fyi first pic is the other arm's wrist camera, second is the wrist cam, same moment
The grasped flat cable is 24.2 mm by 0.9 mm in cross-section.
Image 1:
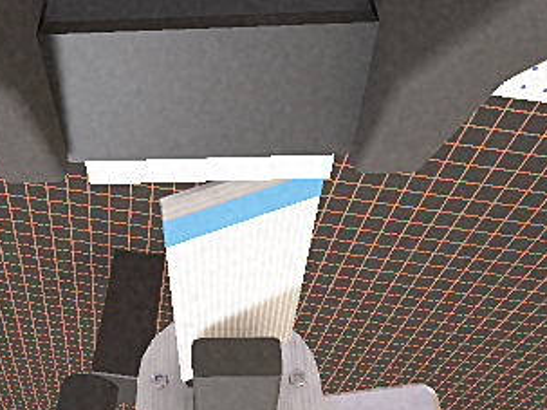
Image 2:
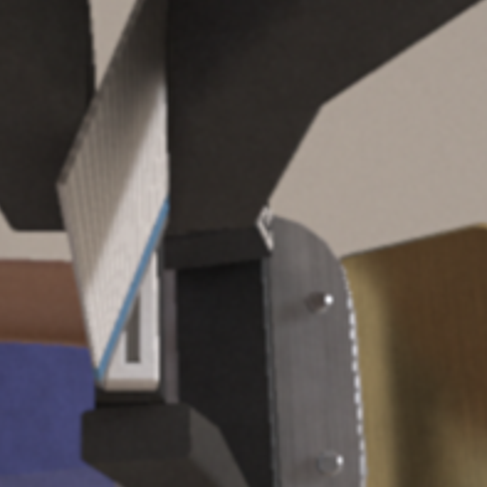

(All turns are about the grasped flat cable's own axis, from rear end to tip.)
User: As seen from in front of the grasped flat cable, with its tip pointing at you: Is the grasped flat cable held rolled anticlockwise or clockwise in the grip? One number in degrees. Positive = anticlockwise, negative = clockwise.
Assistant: 21.3
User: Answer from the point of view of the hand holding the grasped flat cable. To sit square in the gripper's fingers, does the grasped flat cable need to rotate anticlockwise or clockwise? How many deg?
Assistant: anticlockwise, 21.3 degrees
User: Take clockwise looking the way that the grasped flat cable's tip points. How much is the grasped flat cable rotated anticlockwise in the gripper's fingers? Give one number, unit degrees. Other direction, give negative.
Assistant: -21.3
